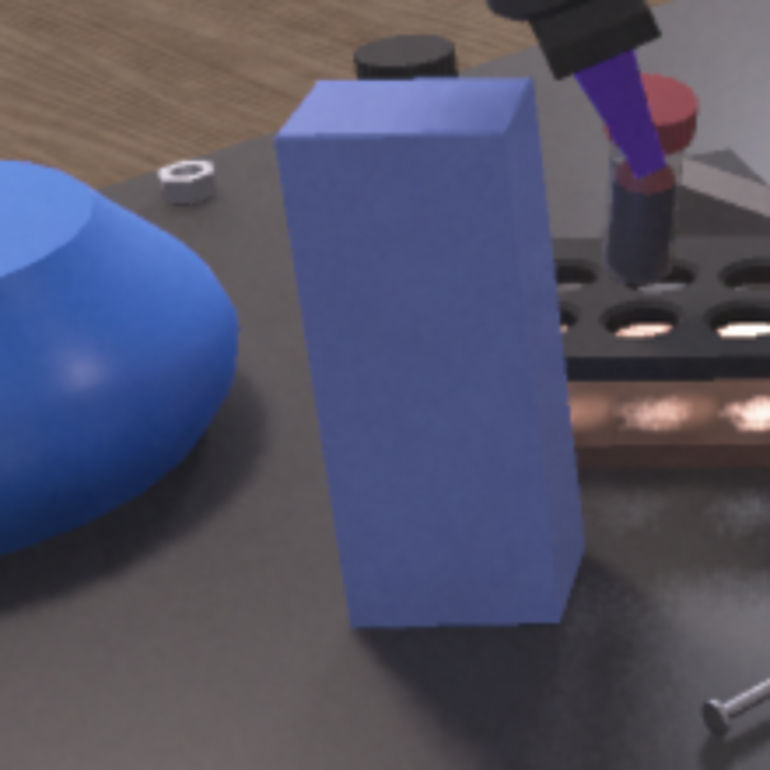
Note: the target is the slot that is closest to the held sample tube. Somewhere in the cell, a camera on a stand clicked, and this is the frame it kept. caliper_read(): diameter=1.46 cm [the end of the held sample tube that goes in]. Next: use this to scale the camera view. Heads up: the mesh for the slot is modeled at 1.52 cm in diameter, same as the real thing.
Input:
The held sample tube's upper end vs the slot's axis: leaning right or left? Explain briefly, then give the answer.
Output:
Tip at (636, 266)
30 mm back along its center line: (647, 149)
If it were straight, that would be at (623, 132)
The difference has a component of 21.8 px right
At about 5.03 px/mm, that's 21.8 / 5.03 = 4.3 mm
Its upper end leans asin(4.3 / 30) = 8° that way, so its tip points left
So: right

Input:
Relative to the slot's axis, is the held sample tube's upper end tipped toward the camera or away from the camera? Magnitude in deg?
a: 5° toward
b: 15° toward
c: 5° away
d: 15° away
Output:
b
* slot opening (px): (642, 317)
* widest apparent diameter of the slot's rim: 73 px
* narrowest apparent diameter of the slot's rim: 30 px
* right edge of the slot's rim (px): (678, 313)

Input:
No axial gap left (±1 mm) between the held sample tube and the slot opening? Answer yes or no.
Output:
no
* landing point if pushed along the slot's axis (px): (641, 317)
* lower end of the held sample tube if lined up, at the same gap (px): (637, 266)
